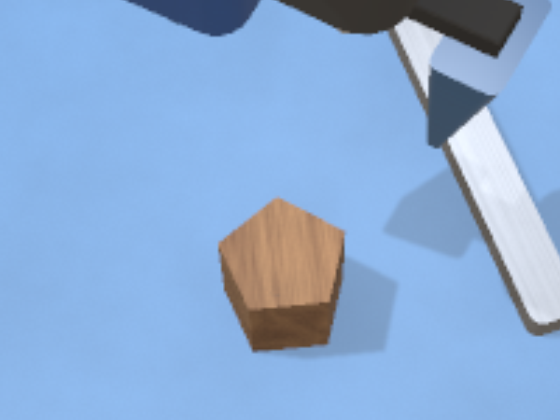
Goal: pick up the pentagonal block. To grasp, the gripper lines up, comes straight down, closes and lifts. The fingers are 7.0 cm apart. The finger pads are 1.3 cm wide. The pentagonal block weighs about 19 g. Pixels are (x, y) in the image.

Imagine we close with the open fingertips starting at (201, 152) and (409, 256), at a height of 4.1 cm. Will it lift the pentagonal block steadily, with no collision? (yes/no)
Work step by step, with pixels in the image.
Way in: clear.
Between the pads: nothing. They close 0.8 cm short of it.
Answer: no
